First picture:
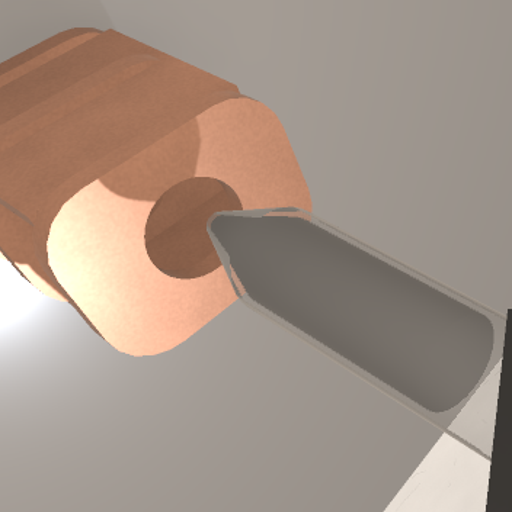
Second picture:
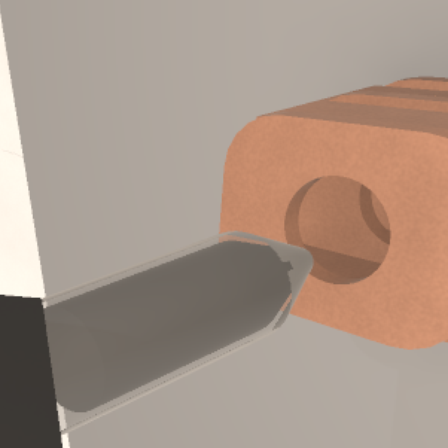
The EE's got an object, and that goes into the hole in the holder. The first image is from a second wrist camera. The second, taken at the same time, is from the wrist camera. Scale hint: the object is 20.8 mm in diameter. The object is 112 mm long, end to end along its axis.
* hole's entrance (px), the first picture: (196, 229)
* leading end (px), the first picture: (218, 224)
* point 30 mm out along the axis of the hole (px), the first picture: (294, 287)
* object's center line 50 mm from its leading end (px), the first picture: (402, 331)
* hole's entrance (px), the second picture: (334, 231)
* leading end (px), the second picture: (301, 260)
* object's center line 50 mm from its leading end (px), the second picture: (120, 336)
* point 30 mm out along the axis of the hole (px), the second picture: (237, 270)
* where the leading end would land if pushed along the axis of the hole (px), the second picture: (325, 250)
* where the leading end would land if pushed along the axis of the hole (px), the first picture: (192, 209)

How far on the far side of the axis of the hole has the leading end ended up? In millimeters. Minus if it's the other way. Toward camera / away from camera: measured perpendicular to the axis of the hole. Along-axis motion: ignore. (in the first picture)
-3.3

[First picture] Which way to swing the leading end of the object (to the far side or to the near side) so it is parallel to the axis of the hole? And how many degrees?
0 degrees
